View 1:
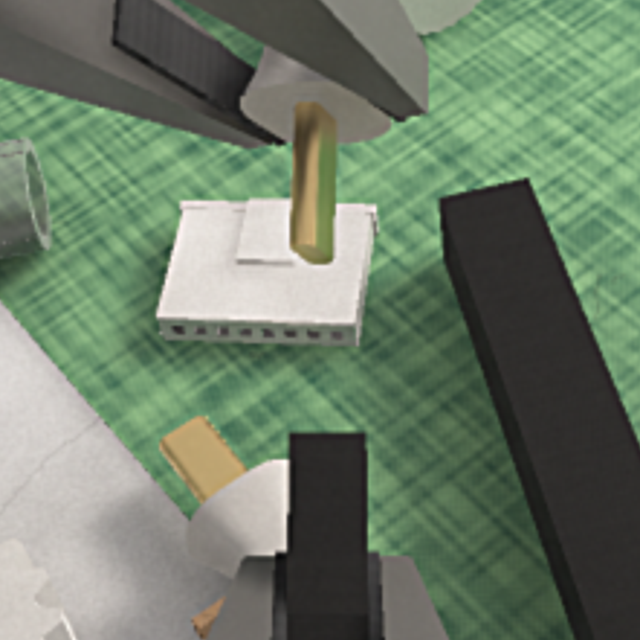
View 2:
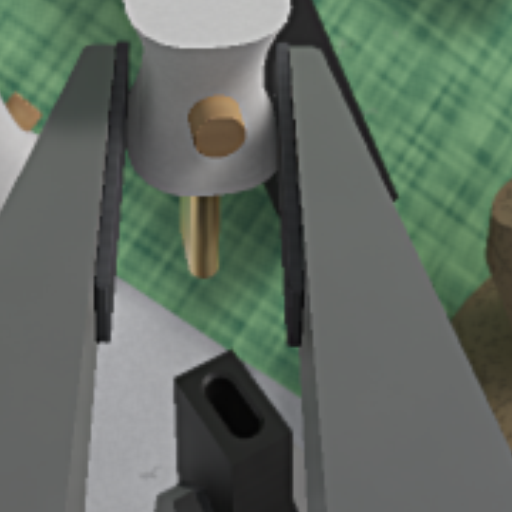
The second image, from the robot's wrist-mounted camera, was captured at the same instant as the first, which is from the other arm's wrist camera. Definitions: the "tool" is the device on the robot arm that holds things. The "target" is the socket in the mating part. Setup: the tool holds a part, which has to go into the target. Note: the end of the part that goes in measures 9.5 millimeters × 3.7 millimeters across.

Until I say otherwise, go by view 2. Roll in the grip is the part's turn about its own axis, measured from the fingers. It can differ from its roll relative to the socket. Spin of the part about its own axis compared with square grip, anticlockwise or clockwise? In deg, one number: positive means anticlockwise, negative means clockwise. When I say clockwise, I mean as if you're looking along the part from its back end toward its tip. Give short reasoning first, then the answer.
Across its tip, its midline runs from (185, 251) to (213, 247)
Square in the fingers, that would run from (185, 249) to (213, 250)
So it's rolled about 11° anticlockwise
=> 11
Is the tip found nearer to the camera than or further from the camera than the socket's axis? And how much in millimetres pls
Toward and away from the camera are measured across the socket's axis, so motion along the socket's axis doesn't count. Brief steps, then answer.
View 2: tip at (199, 249), socket at (232, 404)
View 1: tip at (311, 254), socket at (327, 444)
Let g be the gap along the axis, d the offset away from view 2's camera, and s the offset to the right in view 2
s ≈ -3.7 mm
In view 2 it looks 17.3 mm out along the axis: 0.62 g + 0.79 d + 0.01 s = 17.3
In view 1 it looks 23.9 mm out along the axis: 0.98 g - 0.17 d + 0.1 s = 23.9
Solving: g = 25.1 mm, d = 2.2 mm
=> 2.2 mm further
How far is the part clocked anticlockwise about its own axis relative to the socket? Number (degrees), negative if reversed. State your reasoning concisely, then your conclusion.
Across its tip, its midline runs from (185, 251) to (213, 247)
Matched to the socket, that would run from (187, 255) to (211, 244)
So it's rolled about 20° clockwise
=> -20
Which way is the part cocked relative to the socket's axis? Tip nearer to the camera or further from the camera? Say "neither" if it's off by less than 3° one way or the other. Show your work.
Tip at (199, 249)
30 mm back along its center line: (202, 56)
If it were straight, that would be at (194, 58)
The difference has a component of 1.4 px further from the camera
At about 5.76 px/mm, that's 1.4 / 5.76 = 0.2 mm
Its back end leans asin(0.2 / 30) = 0° that way
=> neither
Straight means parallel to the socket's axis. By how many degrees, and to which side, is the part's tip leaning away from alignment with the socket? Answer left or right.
2 degrees, left
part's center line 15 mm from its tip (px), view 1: (315, 145)
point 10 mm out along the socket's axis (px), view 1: (327, 363)
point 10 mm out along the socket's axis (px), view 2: (231, 350)
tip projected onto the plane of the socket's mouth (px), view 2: (203, 389)
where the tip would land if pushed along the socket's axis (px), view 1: (310, 450)
